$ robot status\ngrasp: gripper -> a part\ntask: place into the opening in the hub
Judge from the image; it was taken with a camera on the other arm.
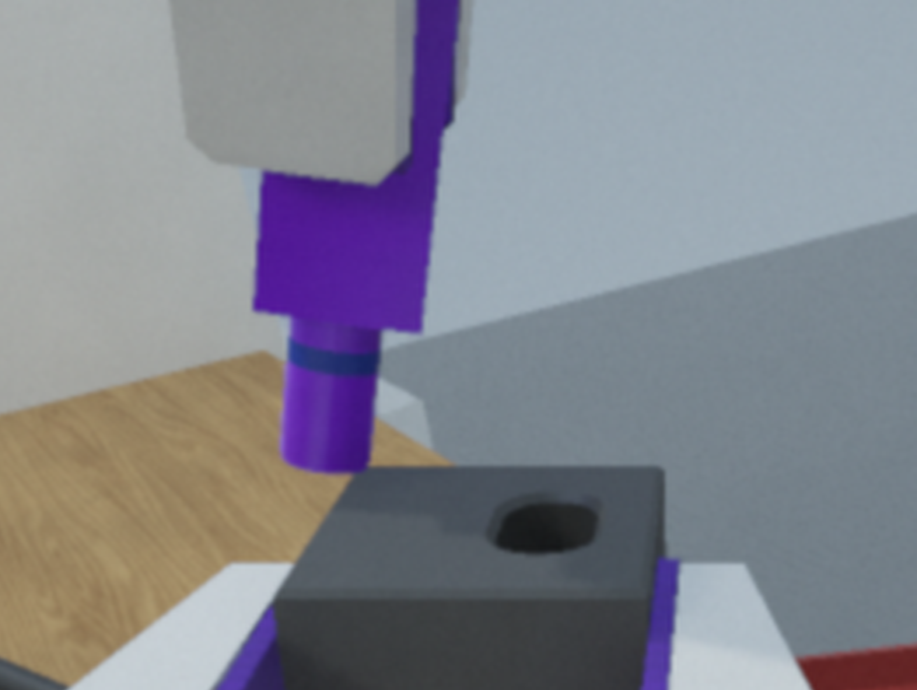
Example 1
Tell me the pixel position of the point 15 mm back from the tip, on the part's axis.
(340, 281)

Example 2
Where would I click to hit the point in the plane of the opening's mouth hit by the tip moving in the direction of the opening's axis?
(329, 483)

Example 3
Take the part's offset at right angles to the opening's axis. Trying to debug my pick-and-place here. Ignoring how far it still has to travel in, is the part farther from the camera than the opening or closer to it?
Farther

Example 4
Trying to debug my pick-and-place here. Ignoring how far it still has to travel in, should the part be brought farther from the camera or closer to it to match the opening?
Closer

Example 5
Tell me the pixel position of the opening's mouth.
(547, 521)

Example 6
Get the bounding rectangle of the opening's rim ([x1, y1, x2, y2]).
[494, 494, 597, 550]

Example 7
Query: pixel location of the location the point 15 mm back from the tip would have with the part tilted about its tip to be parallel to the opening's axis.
(303, 280)

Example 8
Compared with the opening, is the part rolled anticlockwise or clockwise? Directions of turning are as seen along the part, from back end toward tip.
Anticlockwise

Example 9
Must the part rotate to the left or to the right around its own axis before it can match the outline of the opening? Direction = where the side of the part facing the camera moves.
Left

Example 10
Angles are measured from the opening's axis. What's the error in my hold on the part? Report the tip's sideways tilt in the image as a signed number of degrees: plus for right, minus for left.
-11°

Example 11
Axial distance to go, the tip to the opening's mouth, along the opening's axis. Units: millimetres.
2.9 mm

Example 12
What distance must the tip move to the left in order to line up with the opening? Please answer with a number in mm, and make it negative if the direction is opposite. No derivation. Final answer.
-18.0

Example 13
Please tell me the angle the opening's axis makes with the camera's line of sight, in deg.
69°

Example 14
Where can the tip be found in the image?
(325, 452)

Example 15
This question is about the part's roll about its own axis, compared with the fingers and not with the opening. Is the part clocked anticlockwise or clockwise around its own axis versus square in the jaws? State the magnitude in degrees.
Anticlockwise, 12°

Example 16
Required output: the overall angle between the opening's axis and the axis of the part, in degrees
11°
